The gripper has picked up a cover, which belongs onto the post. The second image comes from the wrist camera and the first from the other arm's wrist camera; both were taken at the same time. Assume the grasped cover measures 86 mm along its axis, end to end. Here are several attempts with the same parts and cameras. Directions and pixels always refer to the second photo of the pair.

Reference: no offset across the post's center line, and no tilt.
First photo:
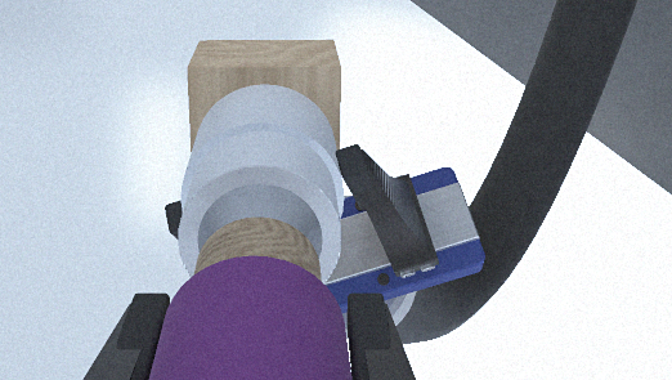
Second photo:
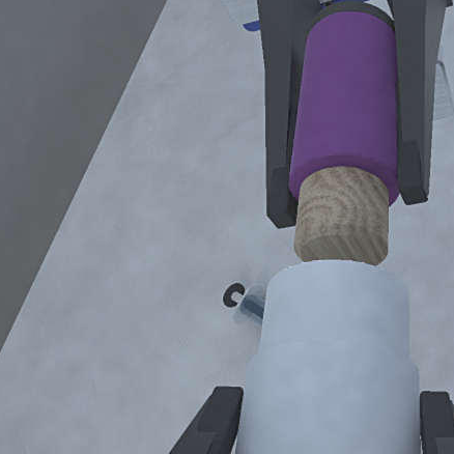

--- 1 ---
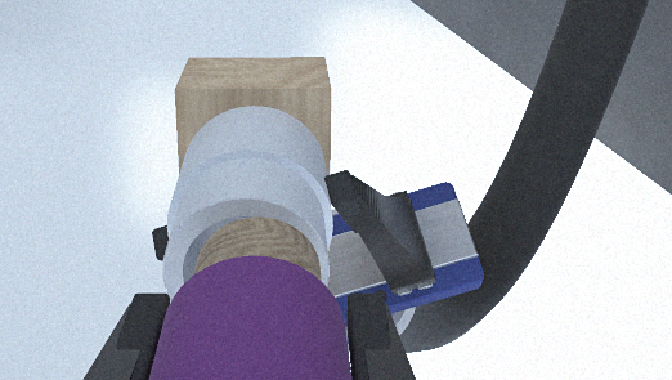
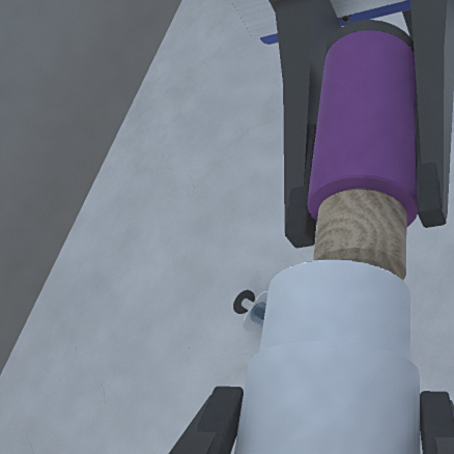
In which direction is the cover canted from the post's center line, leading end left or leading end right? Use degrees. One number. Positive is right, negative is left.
0

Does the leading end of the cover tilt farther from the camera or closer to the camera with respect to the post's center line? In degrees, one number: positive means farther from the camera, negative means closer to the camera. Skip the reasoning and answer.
-1

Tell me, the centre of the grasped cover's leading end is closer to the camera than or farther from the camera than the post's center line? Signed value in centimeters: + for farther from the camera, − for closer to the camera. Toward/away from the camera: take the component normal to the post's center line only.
-0.39

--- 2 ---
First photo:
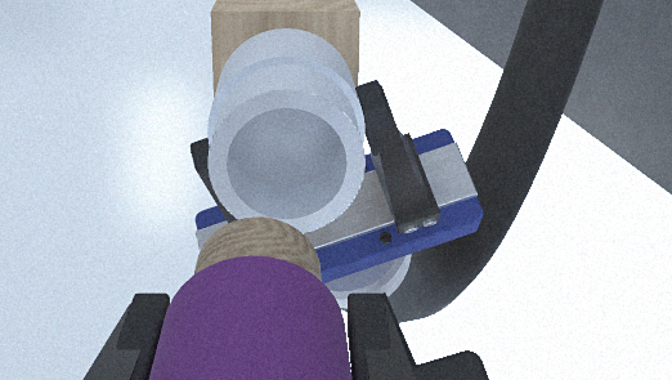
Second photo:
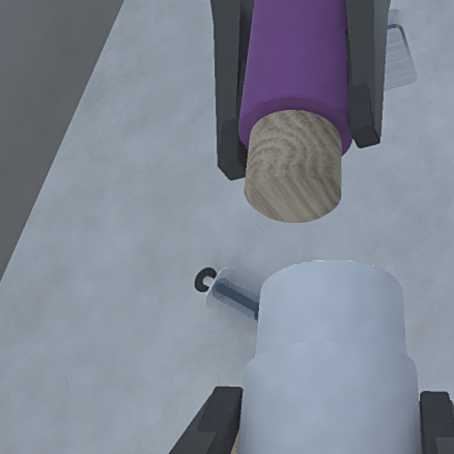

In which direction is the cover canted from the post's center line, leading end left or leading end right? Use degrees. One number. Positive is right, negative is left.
0

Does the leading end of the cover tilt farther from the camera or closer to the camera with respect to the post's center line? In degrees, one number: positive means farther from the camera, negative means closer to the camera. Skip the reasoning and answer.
0

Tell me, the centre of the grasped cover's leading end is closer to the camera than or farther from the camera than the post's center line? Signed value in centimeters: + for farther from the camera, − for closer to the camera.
+1.03
